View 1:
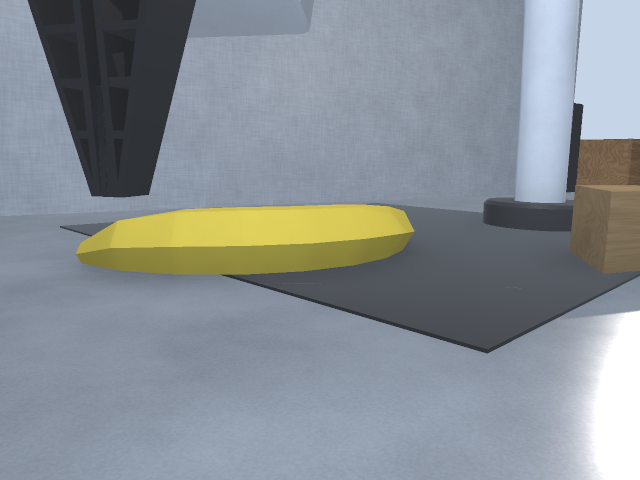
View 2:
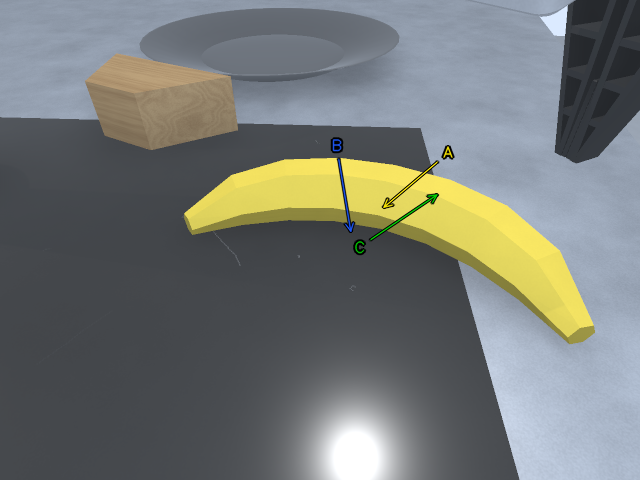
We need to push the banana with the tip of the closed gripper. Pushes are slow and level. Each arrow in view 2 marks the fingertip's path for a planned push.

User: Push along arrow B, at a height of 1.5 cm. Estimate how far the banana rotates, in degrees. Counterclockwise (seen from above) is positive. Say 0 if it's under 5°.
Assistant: 30
